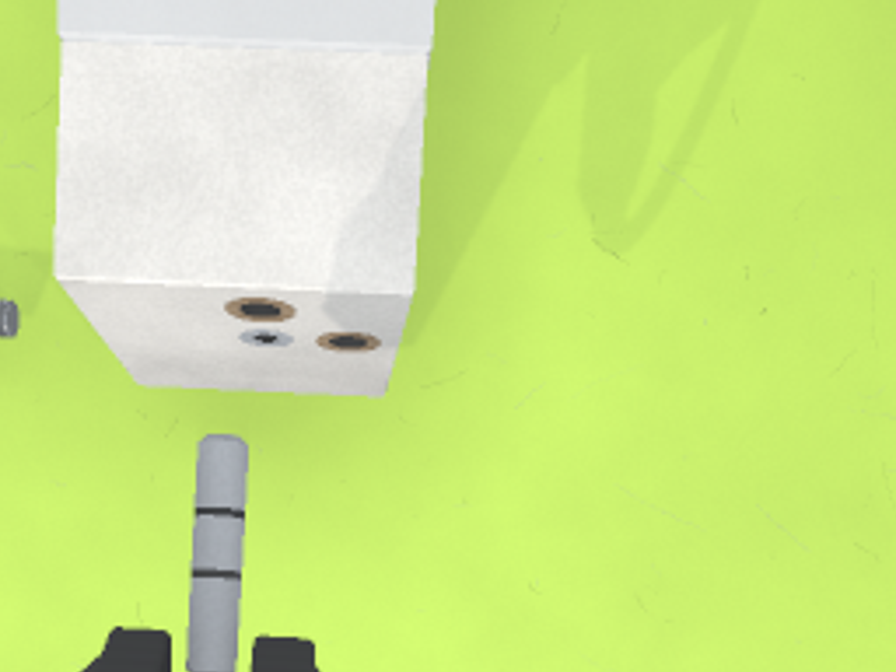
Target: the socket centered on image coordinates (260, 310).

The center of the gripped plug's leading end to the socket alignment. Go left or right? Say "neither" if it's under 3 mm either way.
right
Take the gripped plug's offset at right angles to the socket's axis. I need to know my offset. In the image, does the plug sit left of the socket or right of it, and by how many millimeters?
Left of it, 4.2 mm
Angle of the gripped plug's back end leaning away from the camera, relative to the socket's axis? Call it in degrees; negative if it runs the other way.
0
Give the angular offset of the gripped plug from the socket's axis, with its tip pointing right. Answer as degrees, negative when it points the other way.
0
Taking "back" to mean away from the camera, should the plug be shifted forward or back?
back
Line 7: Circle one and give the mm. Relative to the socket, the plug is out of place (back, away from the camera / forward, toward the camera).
Forward, toward the camera, 30.1 mm
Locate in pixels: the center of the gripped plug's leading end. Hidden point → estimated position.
(223, 437)
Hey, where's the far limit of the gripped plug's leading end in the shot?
(224, 440)
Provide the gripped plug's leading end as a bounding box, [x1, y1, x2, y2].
[205, 433, 241, 441]
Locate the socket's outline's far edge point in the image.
(259, 317)
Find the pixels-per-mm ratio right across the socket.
6.5
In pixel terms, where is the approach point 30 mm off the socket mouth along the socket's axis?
(251, 505)
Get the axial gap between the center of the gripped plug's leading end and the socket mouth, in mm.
25.6
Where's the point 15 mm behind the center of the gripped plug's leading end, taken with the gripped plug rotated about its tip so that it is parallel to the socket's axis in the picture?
(218, 558)
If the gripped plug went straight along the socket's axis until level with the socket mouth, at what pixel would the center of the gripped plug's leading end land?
(233, 224)
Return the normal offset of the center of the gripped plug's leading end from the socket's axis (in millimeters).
30.4
